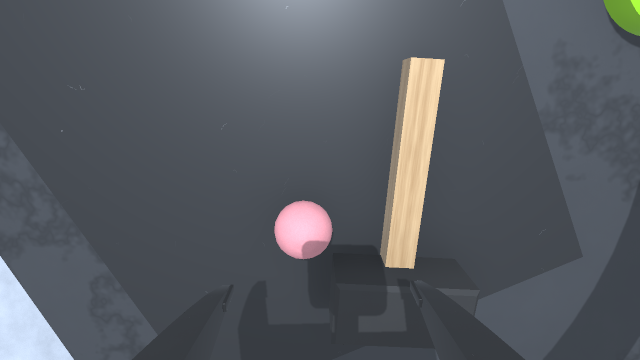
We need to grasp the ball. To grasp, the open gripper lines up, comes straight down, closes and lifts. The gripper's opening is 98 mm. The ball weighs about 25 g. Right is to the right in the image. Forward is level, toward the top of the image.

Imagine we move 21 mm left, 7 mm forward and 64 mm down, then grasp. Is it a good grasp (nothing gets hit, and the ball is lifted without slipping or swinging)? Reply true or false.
true
